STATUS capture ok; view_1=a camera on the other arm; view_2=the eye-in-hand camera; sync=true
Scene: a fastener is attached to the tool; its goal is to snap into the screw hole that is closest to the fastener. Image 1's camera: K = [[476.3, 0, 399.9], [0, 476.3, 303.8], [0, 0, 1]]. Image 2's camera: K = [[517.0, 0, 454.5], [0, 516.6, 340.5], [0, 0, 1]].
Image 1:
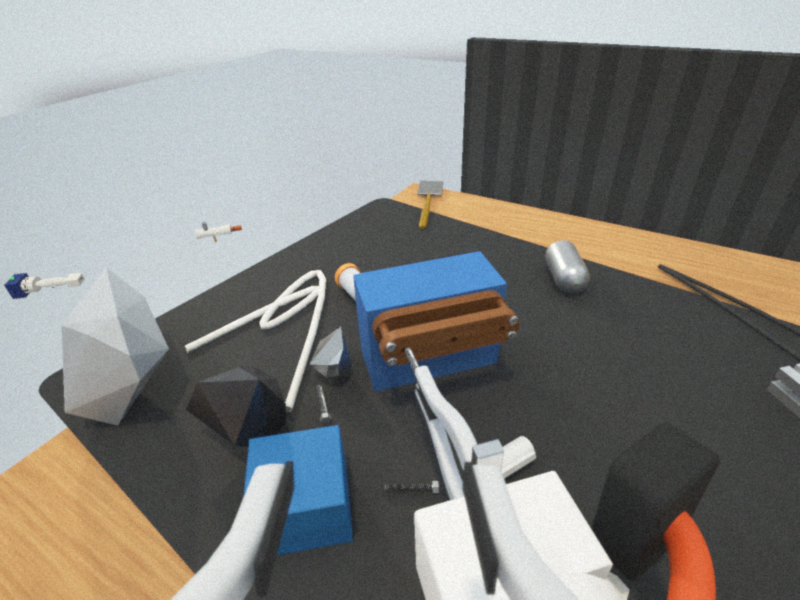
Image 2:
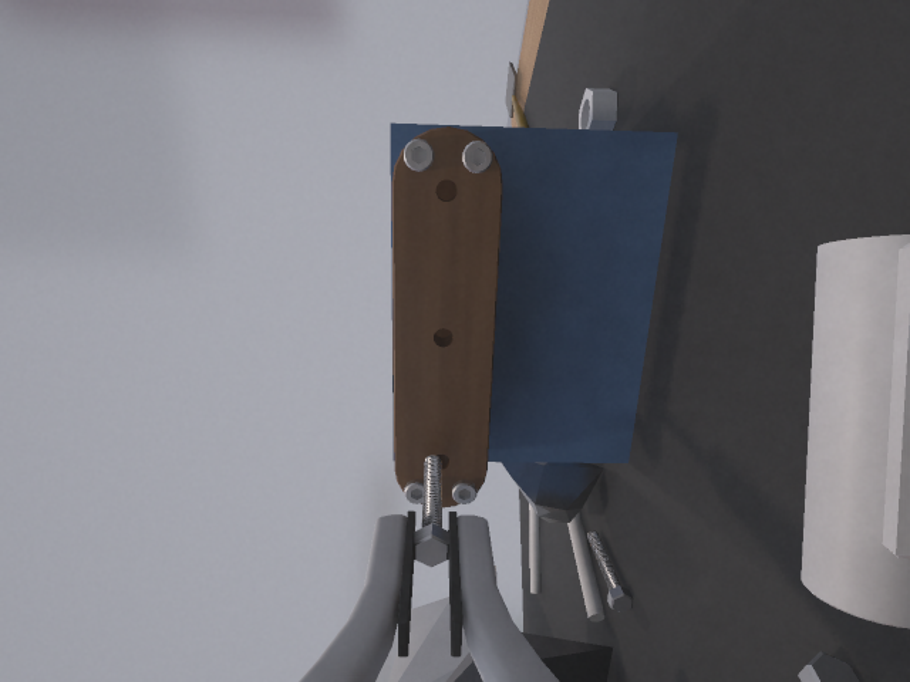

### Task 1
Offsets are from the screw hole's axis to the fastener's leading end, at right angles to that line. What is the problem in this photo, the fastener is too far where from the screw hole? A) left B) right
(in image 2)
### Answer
A
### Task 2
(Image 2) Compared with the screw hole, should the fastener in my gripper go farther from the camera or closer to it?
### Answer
It should go farther from the camera.
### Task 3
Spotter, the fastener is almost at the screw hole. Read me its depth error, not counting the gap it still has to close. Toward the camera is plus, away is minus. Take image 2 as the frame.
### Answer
+2 mm
